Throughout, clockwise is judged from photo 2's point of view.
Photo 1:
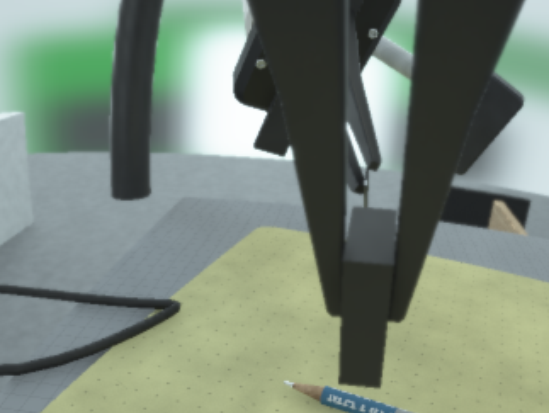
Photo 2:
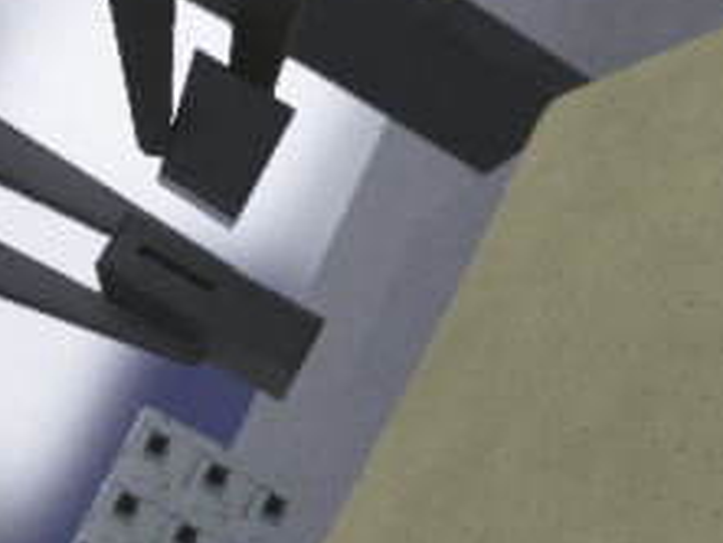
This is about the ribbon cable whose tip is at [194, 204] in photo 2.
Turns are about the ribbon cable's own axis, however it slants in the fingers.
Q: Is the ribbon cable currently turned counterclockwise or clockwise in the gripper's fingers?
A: clockwise

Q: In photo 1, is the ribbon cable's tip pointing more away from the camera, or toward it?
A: toward

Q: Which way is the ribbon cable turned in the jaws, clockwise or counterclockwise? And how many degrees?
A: clockwise, 27°
